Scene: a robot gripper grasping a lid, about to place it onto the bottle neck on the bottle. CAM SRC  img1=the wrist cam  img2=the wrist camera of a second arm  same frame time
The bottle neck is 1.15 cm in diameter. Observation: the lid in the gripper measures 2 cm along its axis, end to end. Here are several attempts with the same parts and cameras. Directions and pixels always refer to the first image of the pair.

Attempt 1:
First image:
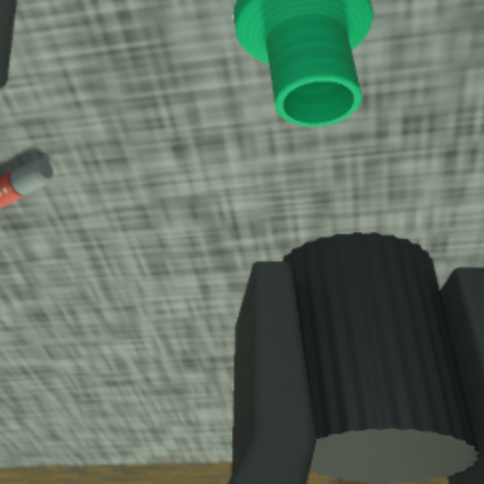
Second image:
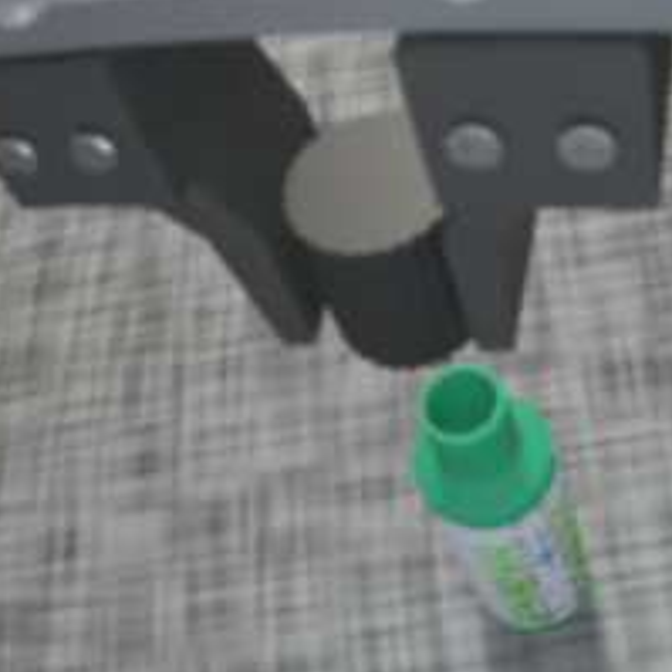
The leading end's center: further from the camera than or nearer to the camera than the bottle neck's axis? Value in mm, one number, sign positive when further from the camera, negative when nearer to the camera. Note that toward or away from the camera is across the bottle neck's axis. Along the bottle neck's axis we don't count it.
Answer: -1.8
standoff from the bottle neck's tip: 25.2 mm

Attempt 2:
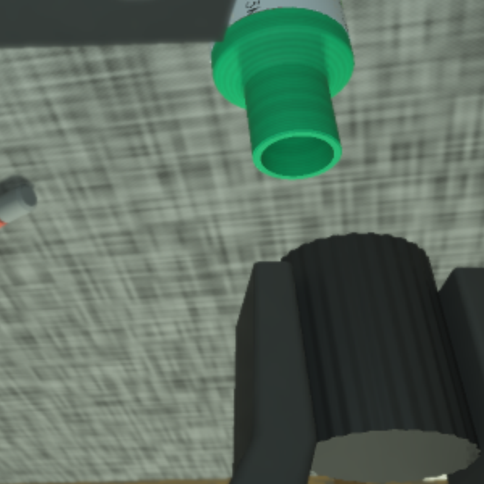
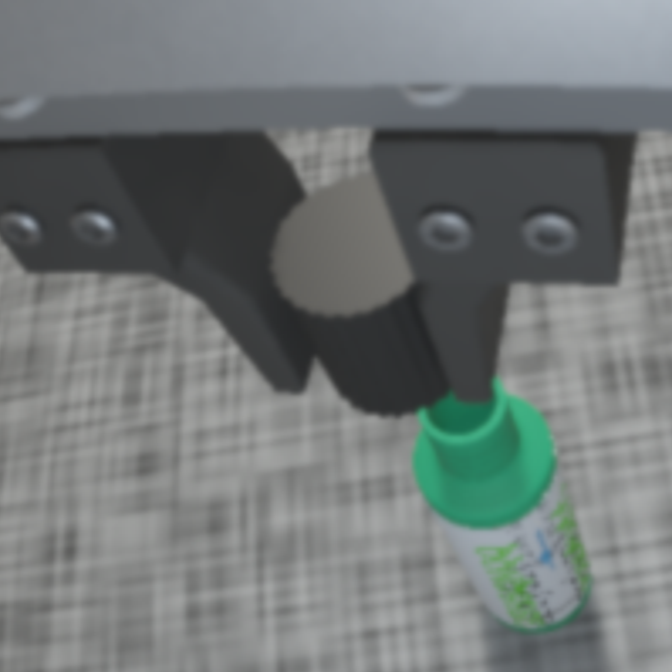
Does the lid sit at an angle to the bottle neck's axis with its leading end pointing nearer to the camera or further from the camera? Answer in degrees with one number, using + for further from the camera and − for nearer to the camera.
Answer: 0
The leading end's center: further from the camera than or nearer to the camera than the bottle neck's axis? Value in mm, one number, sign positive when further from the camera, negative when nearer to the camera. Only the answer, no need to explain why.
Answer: -2.2
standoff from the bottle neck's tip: 17.3 mm

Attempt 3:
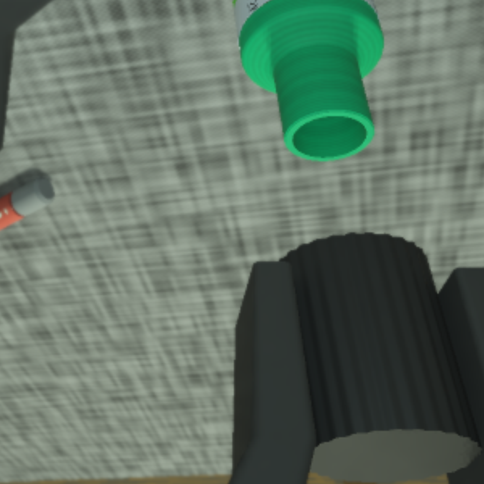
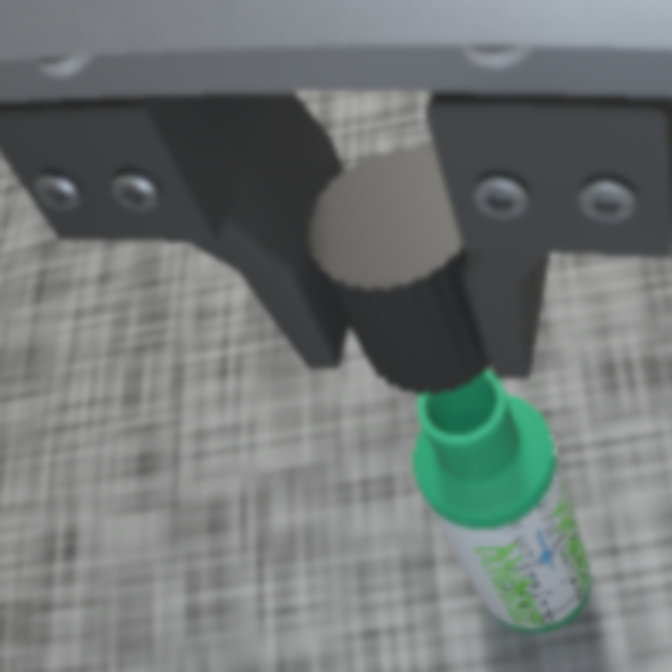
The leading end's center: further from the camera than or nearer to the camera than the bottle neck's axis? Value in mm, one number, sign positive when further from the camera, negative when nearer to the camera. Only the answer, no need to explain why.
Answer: -1.4
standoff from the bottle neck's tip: 19.0 mm
